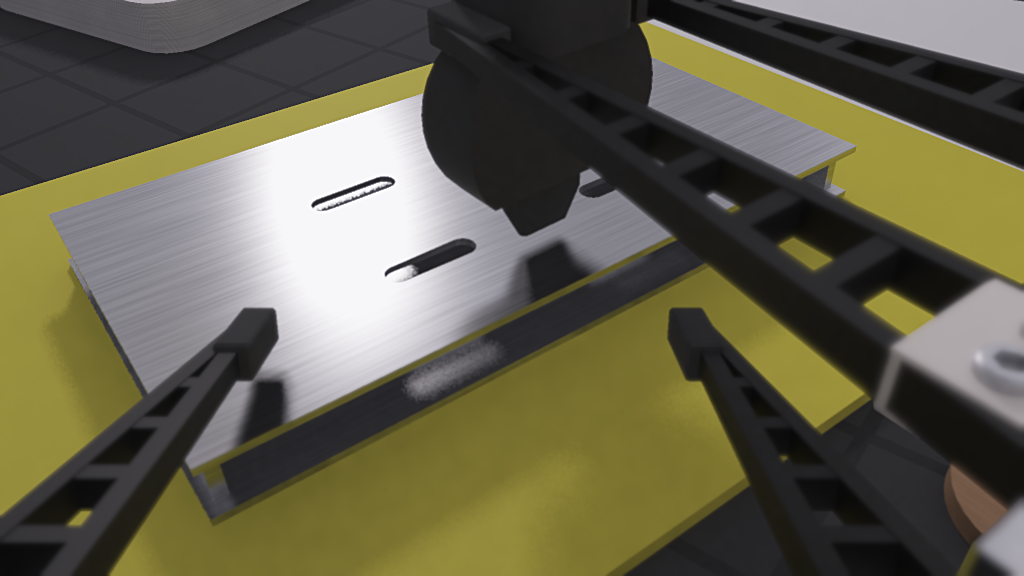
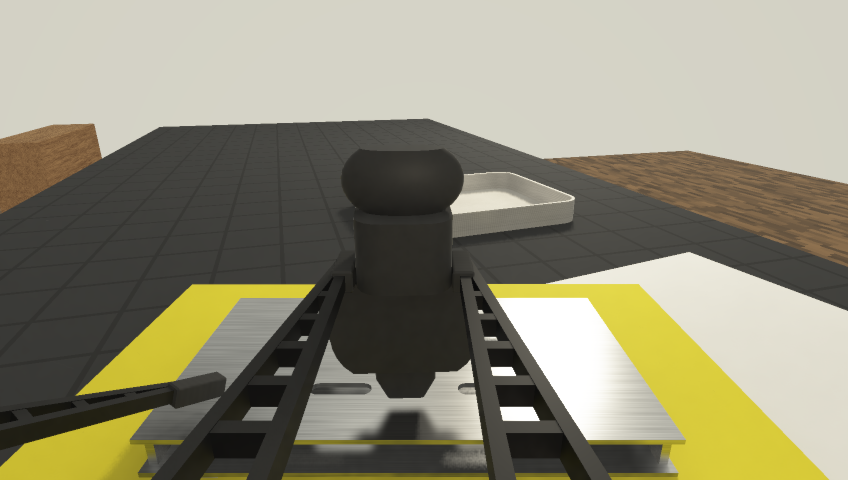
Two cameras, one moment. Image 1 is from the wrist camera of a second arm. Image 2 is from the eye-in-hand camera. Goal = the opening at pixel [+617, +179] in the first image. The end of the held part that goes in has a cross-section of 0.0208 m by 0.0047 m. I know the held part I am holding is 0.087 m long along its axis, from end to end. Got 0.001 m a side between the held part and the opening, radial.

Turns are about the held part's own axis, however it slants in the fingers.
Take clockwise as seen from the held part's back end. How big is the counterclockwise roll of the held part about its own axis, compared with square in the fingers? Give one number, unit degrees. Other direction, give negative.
+2
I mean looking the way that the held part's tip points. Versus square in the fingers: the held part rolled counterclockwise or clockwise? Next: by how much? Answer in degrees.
Counterclockwise, 2 degrees
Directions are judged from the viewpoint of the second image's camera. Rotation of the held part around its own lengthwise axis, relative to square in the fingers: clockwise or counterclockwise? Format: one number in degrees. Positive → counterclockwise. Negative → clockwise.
+2
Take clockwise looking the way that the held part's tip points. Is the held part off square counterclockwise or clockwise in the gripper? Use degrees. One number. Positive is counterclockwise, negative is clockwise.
+2
